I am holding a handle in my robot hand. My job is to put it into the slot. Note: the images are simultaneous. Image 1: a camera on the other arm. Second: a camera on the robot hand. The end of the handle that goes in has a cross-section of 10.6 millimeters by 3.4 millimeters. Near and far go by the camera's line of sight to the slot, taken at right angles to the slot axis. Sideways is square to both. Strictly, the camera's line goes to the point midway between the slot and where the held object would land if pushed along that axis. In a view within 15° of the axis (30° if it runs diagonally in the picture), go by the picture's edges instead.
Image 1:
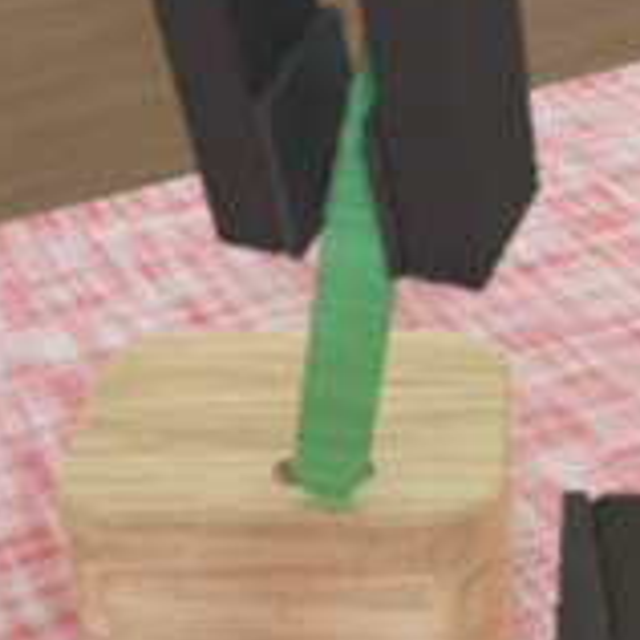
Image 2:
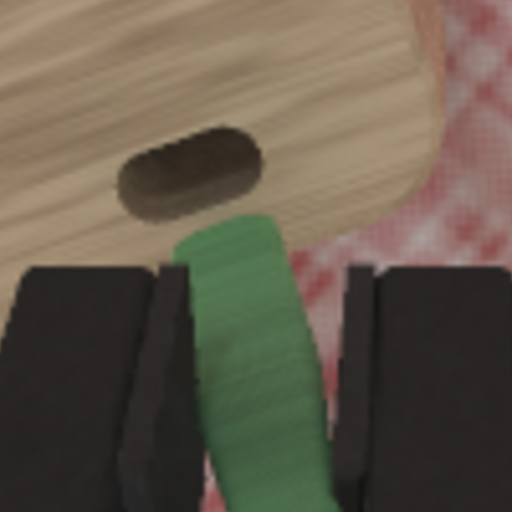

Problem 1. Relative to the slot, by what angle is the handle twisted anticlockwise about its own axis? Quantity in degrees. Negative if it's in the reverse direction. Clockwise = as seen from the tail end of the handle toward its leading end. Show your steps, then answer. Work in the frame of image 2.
Across its leading end, its midline runs from (191, 243) to (253, 221)
Matched to the slot, that would run from (191, 244) to (252, 220)
So it's rolled about 2° clockwise
Answer: -2

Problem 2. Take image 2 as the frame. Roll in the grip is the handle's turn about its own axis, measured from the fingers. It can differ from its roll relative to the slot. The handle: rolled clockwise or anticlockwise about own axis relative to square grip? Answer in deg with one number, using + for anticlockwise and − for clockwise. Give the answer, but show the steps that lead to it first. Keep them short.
Across its leading end, its midline runs from (191, 243) to (253, 221)
Square in the fingers, that would run from (189, 234) to (255, 231)
So it's rolled about 18° anticlockwise
Answer: 18

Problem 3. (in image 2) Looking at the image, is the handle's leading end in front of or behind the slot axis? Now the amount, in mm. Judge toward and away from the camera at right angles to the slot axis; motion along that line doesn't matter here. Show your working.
Image 2: leading end at (222, 232), slot at (189, 175)
Image 1: leading end at (325, 493), slot at (324, 470)
Let g be the gap along the axis, d the offset away from image 2's camera, and s the offset to the right in image 2
s ≈ 4.8 mm
In image 2 it looks 4.0 mm out along the axis: 0.34 g + 0.94 d - 0.03 s = 4.0
In image 1 it looks -3.1 mm out along the axis: 0.82 g - 0.38 d - 0.44 s = -3.1
Solving: g = 0.7 mm, d = 4.1 mm
Answer: Behind, 4.1 mm

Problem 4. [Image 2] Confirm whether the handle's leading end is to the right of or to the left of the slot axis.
Right

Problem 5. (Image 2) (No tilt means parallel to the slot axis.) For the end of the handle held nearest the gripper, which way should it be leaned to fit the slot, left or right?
left

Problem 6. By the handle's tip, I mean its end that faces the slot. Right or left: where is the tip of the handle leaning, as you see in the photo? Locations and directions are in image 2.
left

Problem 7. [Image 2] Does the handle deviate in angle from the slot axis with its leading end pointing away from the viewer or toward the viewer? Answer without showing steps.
Away

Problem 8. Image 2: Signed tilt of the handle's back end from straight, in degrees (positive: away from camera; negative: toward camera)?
-7°
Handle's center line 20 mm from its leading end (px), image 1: (343, 372)
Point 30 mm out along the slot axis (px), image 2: (144, 290)
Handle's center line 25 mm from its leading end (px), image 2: (240, 312)
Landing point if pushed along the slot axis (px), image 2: (223, 230)
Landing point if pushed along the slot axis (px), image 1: (325, 497)

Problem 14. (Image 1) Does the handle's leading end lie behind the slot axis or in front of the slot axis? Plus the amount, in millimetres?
In front, 6.4 mm
